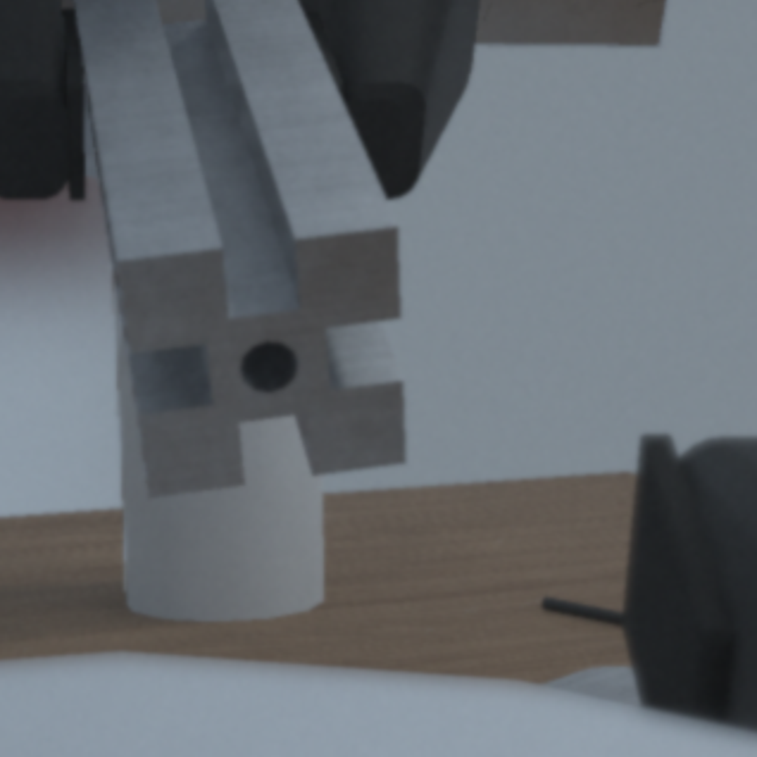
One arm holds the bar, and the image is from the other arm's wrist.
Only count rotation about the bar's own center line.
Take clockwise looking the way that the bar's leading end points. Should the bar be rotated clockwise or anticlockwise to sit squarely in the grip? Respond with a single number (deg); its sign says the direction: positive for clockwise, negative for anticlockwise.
-7

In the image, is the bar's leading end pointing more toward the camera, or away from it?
Toward

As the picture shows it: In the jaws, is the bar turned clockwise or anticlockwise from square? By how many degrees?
7° anticlockwise

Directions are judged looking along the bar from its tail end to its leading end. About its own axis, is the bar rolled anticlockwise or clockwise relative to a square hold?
Clockwise
